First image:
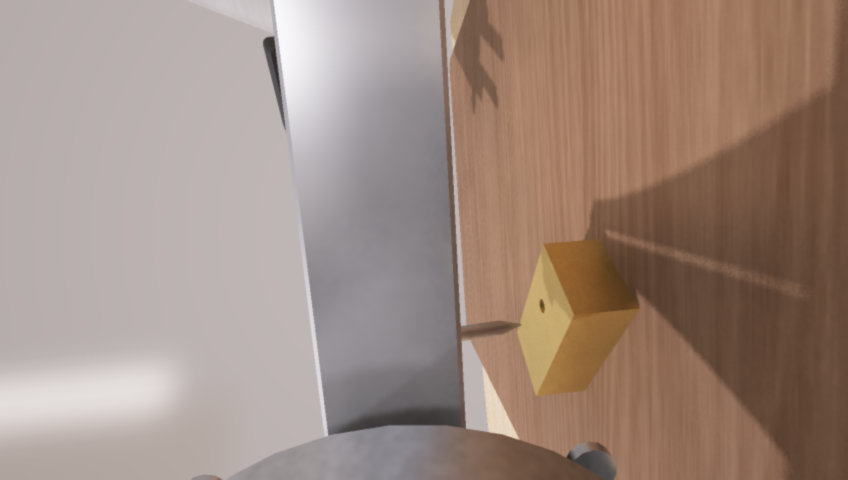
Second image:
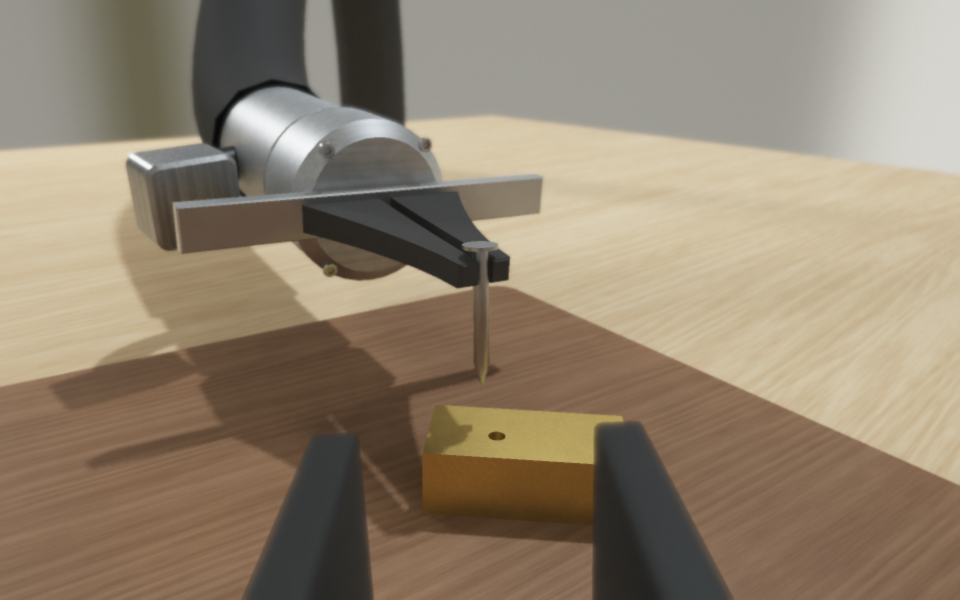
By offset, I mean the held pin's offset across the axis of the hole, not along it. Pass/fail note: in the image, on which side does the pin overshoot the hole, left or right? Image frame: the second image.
Left
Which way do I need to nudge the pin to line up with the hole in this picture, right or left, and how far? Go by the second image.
Right, 4.5 mm
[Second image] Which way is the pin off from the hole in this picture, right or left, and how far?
Left, 4.5 mm
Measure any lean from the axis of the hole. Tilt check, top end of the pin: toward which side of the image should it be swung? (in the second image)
Right
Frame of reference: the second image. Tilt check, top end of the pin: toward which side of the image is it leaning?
Left
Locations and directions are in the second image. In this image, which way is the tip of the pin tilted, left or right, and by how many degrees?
Right, 3 degrees
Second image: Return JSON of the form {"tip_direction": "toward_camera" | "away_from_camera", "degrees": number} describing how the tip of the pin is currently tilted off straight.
{"tip_direction": "toward_camera", "degrees": 5}
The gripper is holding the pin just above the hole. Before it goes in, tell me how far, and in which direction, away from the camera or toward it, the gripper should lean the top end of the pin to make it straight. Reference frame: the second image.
5 degrees, toward the camera
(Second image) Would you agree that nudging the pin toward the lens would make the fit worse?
No
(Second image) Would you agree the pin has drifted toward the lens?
No
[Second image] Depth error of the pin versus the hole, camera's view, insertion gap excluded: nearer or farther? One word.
farther
